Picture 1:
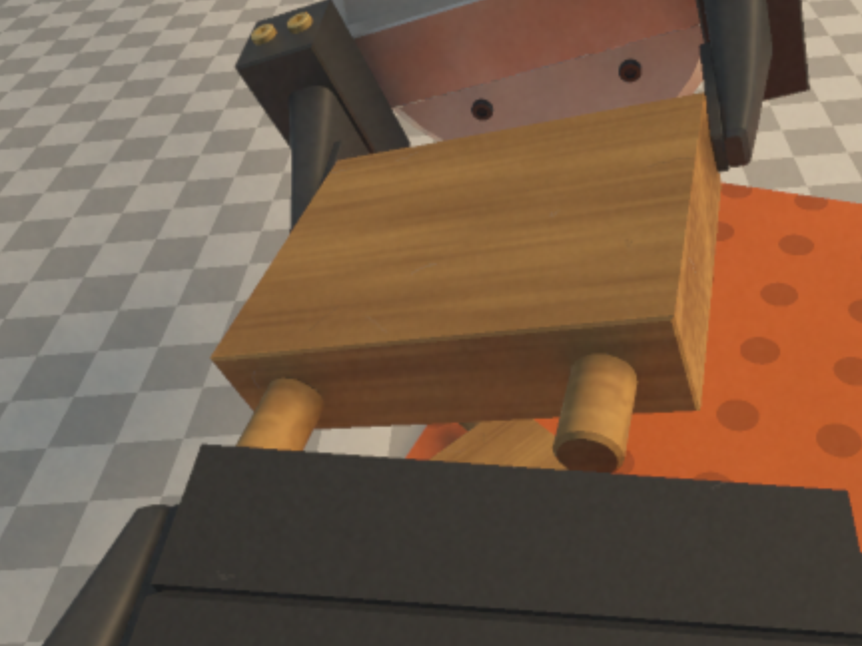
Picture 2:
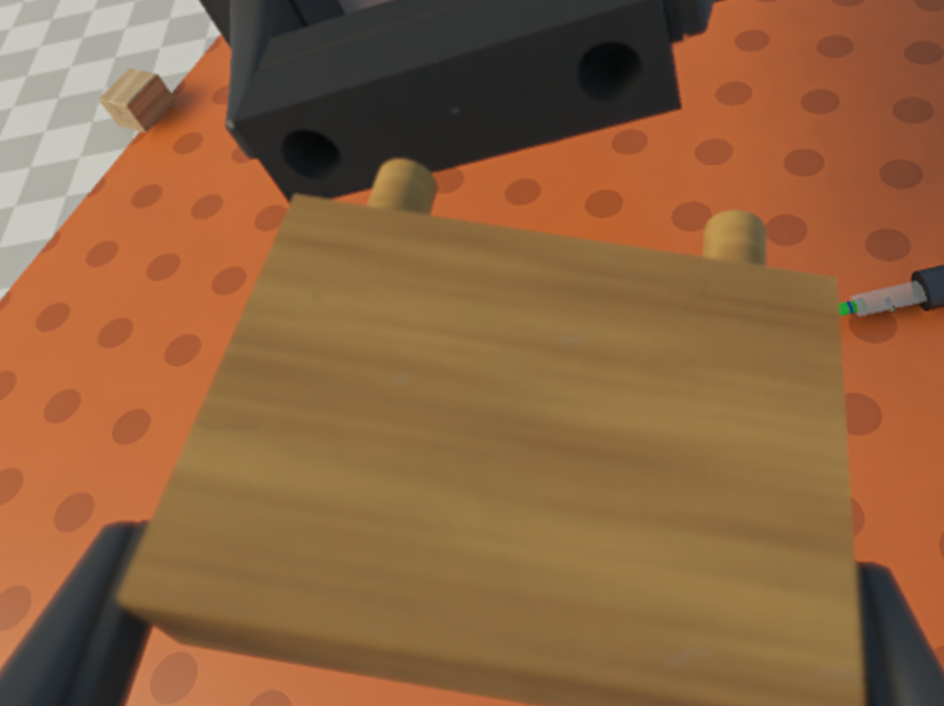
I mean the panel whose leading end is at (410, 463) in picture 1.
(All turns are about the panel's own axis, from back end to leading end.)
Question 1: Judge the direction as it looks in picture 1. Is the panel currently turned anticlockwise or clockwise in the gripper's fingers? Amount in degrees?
0°
